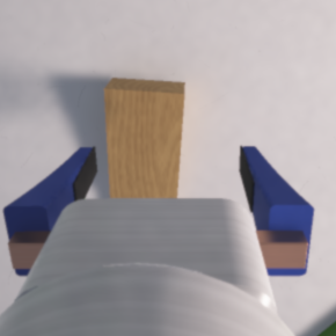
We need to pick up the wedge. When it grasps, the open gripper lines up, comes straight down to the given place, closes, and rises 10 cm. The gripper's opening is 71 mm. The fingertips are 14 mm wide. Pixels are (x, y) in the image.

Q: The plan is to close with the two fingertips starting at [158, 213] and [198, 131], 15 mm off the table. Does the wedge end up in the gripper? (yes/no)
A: no
